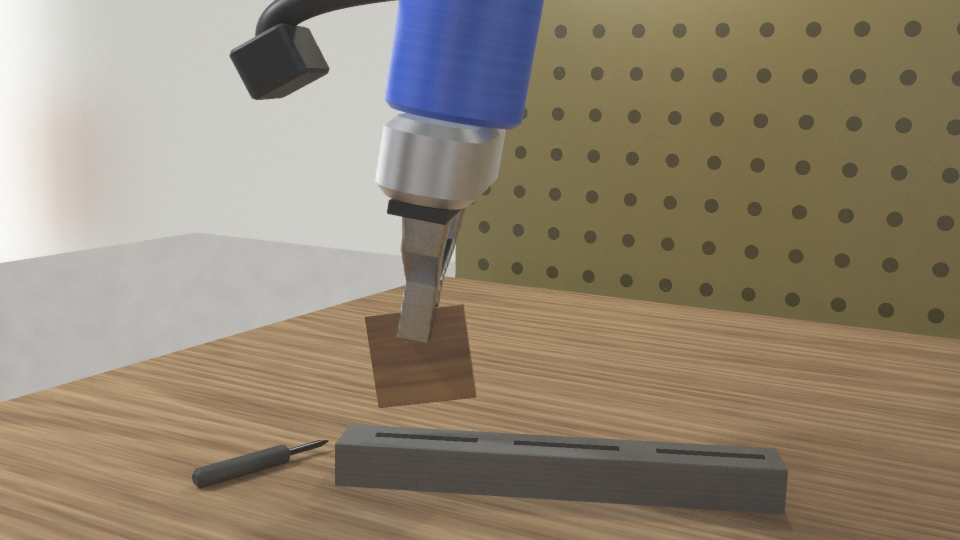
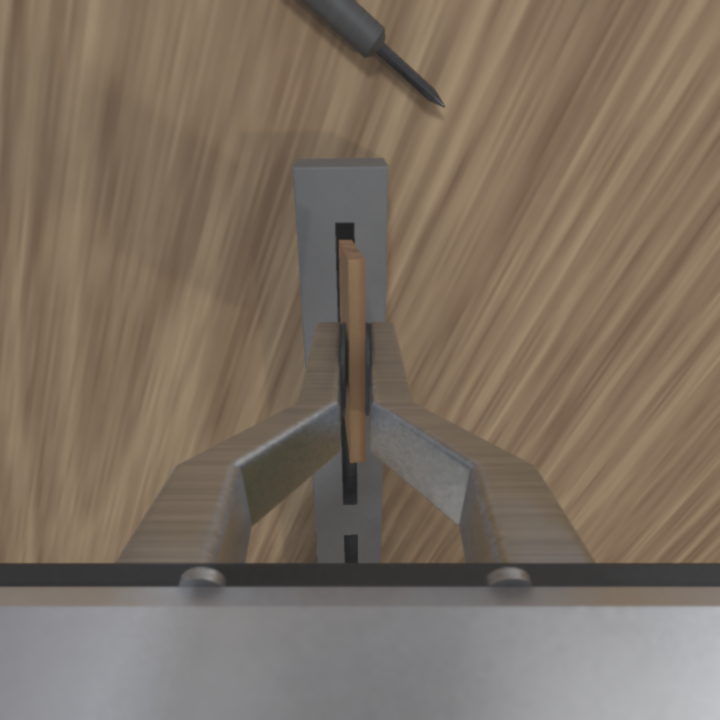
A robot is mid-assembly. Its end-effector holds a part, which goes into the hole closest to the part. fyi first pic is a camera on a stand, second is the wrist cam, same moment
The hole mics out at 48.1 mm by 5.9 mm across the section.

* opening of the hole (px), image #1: [426, 437]
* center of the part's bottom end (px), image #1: [427, 402]
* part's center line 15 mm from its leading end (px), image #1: [422, 370]
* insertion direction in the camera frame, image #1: [-0.02, 0.98, 0.17]
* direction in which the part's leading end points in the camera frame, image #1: [0.14, 0.98, 0.10]
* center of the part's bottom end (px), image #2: [346, 319]
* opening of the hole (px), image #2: [346, 297]
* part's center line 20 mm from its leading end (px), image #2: [350, 338]
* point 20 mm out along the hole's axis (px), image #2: [346, 322]
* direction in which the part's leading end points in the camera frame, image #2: [-0.07, -0.32, 0.95]
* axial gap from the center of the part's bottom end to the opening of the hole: 17.1 mm
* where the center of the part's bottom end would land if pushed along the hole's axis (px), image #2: [346, 298]
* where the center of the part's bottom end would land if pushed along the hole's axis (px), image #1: [427, 437]
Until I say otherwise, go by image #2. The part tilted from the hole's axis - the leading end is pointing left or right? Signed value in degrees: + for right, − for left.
-2.9
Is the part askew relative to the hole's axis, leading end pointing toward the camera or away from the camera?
away
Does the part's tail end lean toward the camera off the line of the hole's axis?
yes
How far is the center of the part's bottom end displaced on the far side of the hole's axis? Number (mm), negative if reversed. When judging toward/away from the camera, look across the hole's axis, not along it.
+0.3
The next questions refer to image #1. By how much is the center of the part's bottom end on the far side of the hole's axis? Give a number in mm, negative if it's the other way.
-0.1
